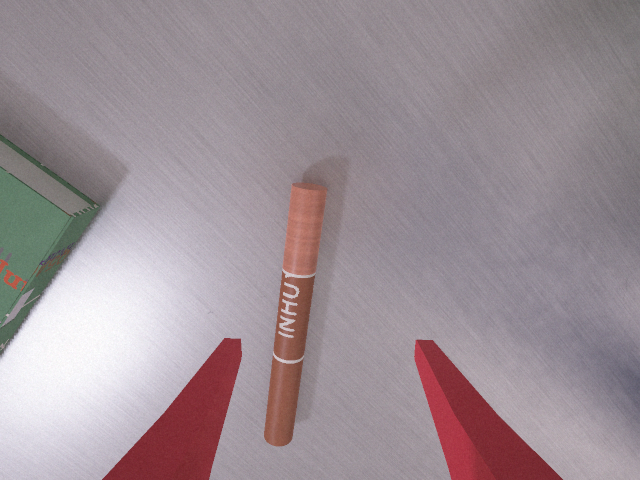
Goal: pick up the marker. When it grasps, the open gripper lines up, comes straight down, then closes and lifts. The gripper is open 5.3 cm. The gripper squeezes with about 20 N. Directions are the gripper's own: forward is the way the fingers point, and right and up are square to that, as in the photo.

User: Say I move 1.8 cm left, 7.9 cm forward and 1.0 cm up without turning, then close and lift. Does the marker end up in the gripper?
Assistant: Yes.

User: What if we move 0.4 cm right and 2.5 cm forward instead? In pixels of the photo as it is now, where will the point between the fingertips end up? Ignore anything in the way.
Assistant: [337, 309]

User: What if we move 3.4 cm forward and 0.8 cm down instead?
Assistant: [326, 318]

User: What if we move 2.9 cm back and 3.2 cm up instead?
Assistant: [332, 293]

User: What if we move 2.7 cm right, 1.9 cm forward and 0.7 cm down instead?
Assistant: [402, 335]
